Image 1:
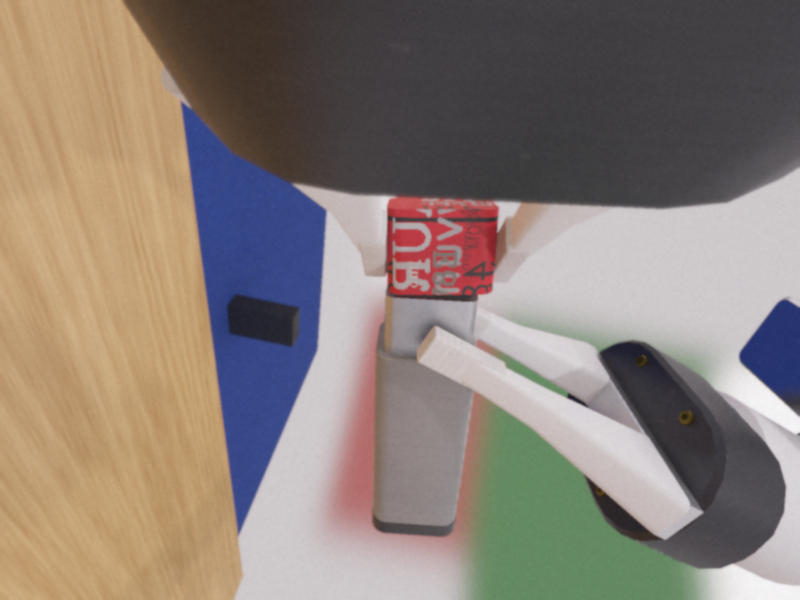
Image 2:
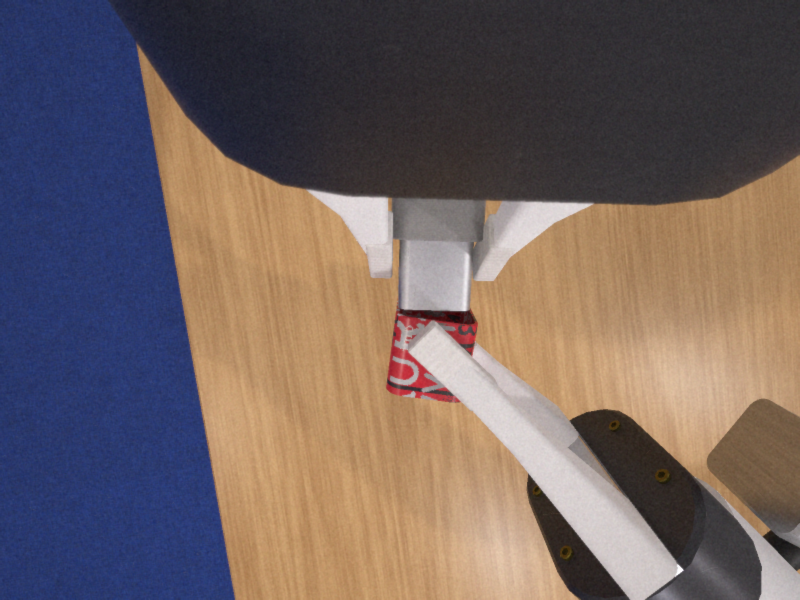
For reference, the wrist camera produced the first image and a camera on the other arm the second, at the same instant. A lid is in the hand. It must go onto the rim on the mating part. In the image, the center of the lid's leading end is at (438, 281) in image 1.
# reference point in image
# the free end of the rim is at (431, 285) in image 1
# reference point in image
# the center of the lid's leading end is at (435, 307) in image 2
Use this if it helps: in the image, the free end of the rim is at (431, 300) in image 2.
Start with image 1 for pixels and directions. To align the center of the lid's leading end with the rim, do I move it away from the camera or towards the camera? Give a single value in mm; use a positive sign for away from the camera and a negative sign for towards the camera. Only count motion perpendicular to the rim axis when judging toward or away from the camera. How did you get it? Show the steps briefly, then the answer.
Image 1: leading end at (438, 281), rim at (431, 285)
Image 2: leading end at (435, 307), rim at (431, 300)
Let g be the gap along the axis, d the offset away from image 1's camera, and s the offset to the right in image 1
s ≈ 2.2 mm
In image 1 it looks 1.3 mm out along the axis: 0.91 g + 0.41 d = 1.3
In image 2 it looks 1.5 mm across the axis (right is positive): -0.99 d + 0.14 s = 1.5
Solving: g = 2.0 mm, d = -1.2 mm
So: 1.2
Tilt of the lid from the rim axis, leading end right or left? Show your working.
Leading end at (438, 281)
20 mm back along its center line: (440, 223)
If it were straight, that would be at (443, 224)
The difference has a component of 3.2 px left
At about 3.11 px/mm, that's 3.2 / 3.11 = 1.0 mm
Its rear end leans asin(1.0 / 20) = 3° that way, so its leading end points right
So: right
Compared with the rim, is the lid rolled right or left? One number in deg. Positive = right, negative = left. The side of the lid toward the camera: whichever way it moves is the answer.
1
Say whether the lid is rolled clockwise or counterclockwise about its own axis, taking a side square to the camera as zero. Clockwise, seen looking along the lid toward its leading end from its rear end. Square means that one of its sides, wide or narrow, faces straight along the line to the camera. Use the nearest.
counterclockwise
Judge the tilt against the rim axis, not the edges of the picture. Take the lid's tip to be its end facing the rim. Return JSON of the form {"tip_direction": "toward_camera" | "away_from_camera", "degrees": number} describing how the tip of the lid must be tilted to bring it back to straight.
{"tip_direction": "away_from_camera", "degrees": 6}
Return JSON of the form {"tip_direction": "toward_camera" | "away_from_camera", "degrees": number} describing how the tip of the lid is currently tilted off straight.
{"tip_direction": "toward_camera", "degrees": 6}
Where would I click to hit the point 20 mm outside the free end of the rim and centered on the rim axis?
(435, 229)
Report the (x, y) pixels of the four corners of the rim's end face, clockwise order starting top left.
(389, 269), (472, 274), (479, 302), (384, 297)
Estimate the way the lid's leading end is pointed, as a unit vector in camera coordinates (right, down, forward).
[0.00, 0.93, 0.36]
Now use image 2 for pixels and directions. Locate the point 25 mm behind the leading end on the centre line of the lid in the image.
(425, 373)
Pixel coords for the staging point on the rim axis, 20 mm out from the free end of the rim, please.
(428, 354)
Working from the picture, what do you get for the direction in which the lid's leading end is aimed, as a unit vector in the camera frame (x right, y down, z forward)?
[0.13, -0.96, -0.24]
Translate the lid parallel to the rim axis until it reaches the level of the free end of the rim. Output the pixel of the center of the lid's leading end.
(435, 301)
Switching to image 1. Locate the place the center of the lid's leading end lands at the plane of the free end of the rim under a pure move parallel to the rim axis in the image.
(437, 286)
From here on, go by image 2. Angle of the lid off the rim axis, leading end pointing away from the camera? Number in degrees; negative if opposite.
-2
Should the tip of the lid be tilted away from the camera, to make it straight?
Yes
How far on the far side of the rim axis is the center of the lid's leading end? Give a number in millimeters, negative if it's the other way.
-2.0
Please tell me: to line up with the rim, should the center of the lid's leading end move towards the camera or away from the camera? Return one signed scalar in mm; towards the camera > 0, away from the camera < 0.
-2.0
